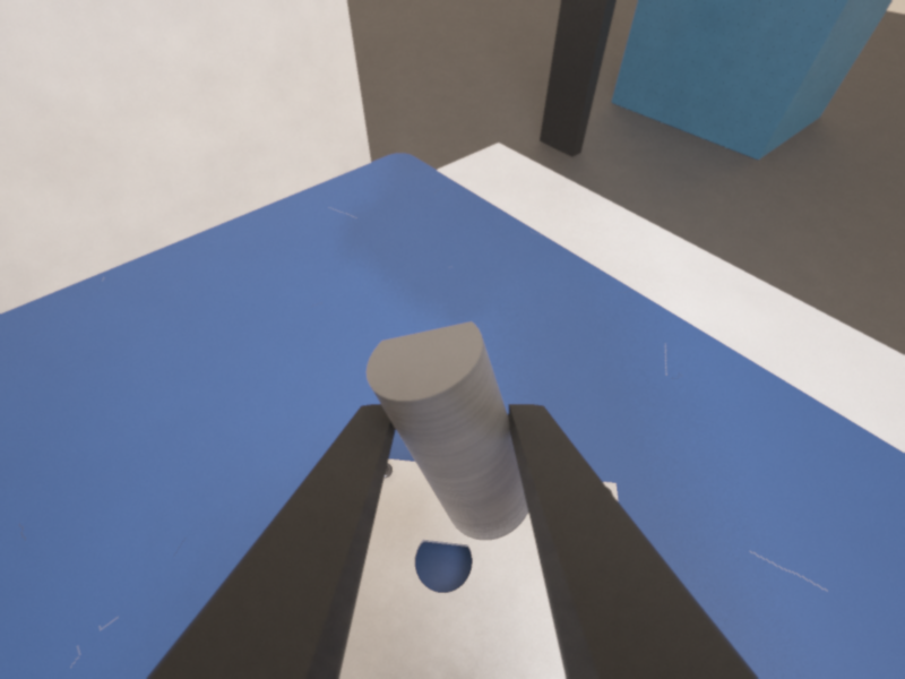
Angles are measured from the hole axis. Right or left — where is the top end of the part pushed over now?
It is pushed over to the left.

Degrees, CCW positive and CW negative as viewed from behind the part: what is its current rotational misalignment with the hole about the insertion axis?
6°

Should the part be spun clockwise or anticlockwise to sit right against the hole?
clockwise

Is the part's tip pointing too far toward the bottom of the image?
Yes

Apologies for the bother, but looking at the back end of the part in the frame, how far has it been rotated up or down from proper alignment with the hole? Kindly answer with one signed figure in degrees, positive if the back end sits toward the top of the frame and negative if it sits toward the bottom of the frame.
+9°

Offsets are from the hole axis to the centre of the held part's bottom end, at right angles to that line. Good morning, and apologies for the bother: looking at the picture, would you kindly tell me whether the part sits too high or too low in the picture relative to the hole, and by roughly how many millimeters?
Too low, by 3.3 mm

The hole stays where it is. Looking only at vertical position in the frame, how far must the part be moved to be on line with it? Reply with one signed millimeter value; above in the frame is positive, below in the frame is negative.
+3.3 mm

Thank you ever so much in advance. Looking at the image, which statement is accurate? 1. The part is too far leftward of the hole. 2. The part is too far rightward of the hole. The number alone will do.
2

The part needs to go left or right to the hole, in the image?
Left

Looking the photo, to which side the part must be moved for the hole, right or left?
Left
